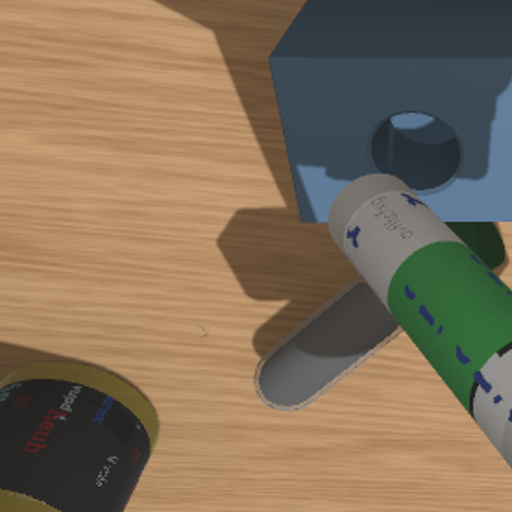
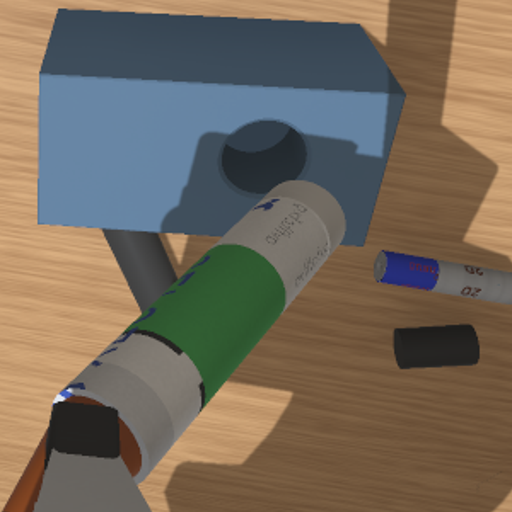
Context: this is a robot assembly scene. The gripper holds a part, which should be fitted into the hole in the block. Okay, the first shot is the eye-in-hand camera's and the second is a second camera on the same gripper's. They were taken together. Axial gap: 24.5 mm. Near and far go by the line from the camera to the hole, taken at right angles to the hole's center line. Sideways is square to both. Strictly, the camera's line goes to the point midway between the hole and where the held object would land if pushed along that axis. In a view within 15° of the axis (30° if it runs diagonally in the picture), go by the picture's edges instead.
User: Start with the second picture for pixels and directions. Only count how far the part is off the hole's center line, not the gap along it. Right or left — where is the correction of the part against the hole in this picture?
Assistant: Left
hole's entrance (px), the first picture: (415, 154)
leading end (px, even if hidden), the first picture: (370, 212)
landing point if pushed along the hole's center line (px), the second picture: (289, 162)
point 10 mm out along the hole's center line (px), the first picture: (409, 177)
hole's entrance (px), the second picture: (264, 159)
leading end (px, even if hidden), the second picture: (305, 216)

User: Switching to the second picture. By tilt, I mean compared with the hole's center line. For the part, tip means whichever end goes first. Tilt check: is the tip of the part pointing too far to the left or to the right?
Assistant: right
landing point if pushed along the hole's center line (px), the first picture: (388, 153)
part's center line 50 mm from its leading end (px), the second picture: (190, 339)
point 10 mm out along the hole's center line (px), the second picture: (269, 180)
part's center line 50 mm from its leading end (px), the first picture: (486, 343)

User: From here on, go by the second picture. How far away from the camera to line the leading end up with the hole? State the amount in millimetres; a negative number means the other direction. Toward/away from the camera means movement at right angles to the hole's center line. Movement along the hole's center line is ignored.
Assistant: -2.7

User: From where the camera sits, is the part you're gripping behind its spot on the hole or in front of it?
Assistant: Behind
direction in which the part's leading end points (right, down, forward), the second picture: [0.61, -0.45, 0.65]

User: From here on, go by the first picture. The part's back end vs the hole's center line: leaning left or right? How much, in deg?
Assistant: right, 29°

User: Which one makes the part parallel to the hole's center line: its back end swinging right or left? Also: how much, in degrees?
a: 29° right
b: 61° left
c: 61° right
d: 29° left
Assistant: d

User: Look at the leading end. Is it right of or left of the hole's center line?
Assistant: left
